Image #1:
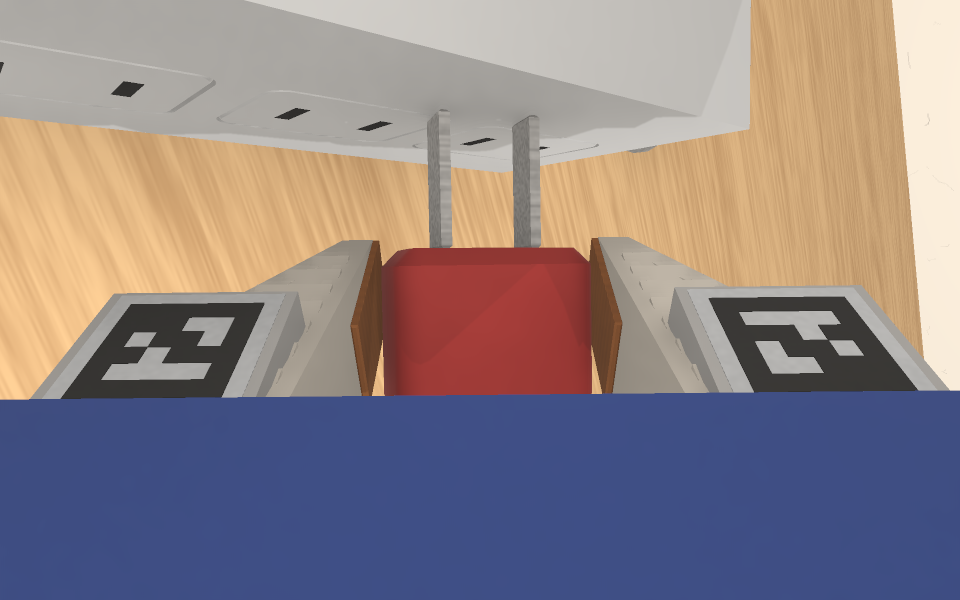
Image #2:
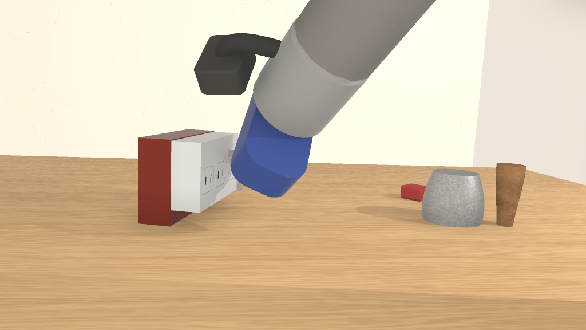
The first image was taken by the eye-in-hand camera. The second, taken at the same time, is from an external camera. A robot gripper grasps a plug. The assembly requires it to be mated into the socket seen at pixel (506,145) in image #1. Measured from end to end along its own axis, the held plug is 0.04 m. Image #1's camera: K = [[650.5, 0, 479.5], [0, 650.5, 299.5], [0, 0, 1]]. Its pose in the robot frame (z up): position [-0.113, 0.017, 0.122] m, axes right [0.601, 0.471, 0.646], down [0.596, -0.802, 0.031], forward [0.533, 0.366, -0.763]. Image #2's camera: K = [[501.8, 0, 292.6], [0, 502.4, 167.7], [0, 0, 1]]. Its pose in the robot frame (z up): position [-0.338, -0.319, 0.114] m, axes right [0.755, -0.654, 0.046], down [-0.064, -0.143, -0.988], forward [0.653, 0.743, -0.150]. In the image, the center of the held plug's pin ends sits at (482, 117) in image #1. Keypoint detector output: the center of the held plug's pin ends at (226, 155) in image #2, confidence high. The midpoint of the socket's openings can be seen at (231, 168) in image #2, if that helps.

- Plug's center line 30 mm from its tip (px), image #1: (486, 334)
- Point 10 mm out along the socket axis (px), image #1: (506, 204)
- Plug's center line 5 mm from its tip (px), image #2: (231, 156)
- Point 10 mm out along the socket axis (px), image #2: (241, 169)
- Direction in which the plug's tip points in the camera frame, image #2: [-0.98, -0.06, 0.17]
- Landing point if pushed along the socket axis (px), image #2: (225, 155)
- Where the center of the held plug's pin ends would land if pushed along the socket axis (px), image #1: (482, 115)

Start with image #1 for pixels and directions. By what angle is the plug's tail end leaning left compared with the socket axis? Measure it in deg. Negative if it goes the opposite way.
0

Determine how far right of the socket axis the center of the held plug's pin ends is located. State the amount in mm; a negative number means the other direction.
-3.6

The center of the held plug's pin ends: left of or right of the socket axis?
Left

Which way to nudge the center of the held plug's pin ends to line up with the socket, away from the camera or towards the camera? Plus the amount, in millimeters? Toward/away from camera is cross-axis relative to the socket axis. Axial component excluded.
Away, 22.9 mm

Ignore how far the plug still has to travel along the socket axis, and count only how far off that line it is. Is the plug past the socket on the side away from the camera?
No

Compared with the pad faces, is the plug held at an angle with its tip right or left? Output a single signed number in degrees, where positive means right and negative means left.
0

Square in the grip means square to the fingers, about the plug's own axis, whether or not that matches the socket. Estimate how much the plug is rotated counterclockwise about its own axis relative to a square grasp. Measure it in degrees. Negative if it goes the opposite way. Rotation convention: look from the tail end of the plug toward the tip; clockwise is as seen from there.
-19

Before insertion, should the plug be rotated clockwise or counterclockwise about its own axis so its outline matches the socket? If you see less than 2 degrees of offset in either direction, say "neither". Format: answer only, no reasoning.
Clockwise

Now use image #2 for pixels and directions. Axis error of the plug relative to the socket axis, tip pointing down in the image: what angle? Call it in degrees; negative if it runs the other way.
1

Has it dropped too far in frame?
No

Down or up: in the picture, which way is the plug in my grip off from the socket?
up
